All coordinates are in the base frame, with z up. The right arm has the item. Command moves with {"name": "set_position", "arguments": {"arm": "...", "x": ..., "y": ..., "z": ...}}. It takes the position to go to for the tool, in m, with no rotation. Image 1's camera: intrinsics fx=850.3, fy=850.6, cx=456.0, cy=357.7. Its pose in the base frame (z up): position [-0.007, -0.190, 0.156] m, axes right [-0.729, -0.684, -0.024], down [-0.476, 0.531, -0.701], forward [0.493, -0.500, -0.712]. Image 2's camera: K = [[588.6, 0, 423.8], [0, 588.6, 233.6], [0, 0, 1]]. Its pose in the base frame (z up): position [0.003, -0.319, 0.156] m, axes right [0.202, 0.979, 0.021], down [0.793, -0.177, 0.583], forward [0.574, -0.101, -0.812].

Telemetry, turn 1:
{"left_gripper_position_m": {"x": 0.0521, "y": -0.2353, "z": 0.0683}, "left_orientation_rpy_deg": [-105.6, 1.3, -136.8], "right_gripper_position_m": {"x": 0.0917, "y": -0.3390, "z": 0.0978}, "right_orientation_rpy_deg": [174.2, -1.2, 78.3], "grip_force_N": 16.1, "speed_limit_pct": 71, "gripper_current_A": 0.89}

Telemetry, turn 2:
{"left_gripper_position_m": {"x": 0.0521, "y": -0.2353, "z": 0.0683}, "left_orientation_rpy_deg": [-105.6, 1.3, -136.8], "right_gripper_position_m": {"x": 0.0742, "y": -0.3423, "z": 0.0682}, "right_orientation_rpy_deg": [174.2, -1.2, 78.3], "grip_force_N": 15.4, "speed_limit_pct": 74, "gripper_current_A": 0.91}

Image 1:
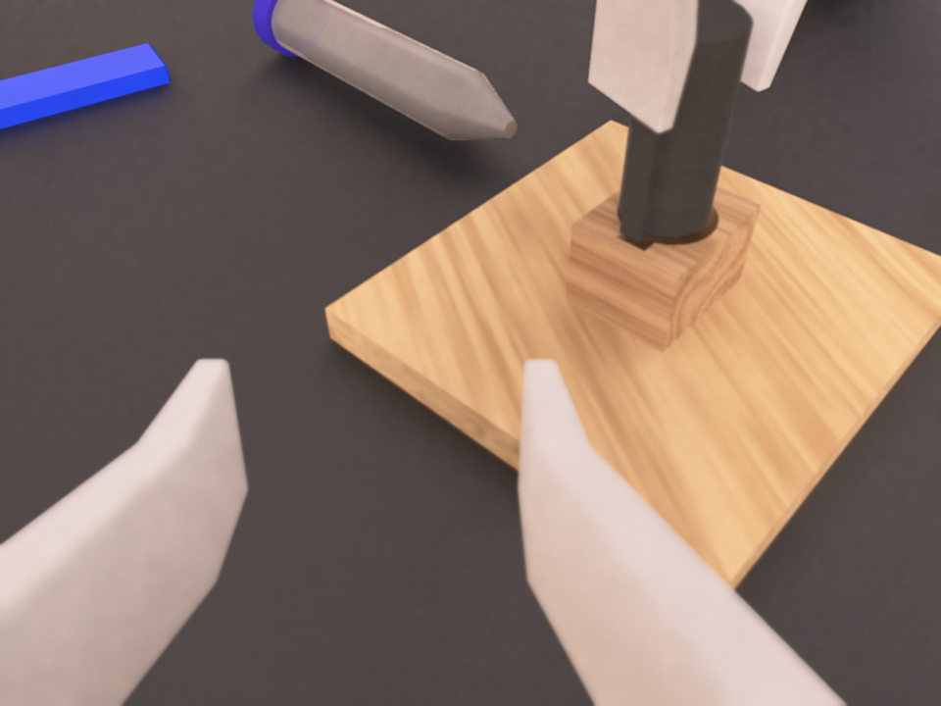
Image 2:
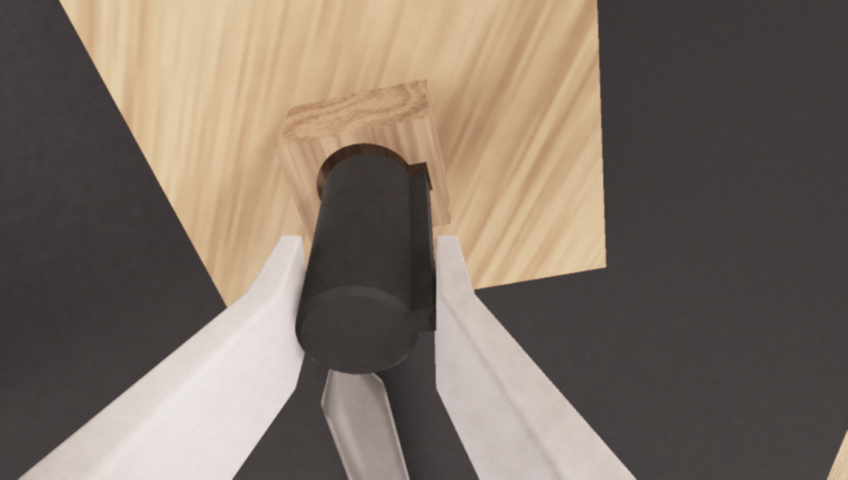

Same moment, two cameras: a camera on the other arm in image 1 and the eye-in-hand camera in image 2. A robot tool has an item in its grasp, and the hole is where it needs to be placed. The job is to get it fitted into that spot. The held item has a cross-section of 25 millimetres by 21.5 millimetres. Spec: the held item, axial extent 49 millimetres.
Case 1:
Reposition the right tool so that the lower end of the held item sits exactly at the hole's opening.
{"name": "set_position", "arguments": {"arm": "right", "x": 0.0733, "y": -0.3428, "z": 0.0680}}

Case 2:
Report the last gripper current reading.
0.91 A
